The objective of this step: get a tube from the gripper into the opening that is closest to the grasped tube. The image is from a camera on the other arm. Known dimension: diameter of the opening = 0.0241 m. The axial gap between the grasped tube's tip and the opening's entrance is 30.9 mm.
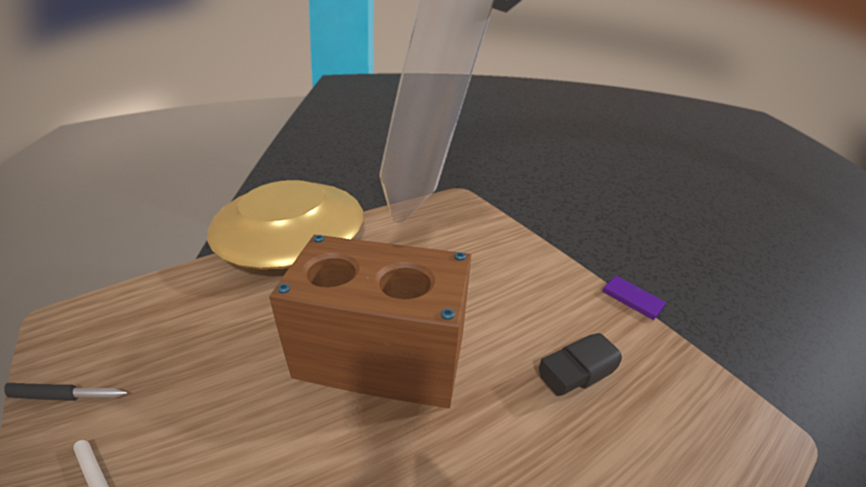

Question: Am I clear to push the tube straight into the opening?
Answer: Not yet. Tilt the tube's upper end 11° left and 10° to the far side, pivoting on its leading end. Shift the tube 2.7 mm right and 2.8 mm to the near side. Then slide it straight in.
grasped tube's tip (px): (398, 218)
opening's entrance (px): (404, 279)
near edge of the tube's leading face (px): (398, 223)
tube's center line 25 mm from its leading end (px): (410, 171)
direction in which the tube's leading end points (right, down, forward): [-0.24, 0.73, 0.65]
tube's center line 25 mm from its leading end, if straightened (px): (398, 165)
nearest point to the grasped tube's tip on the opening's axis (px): (404, 222)
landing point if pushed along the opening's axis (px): (399, 276)
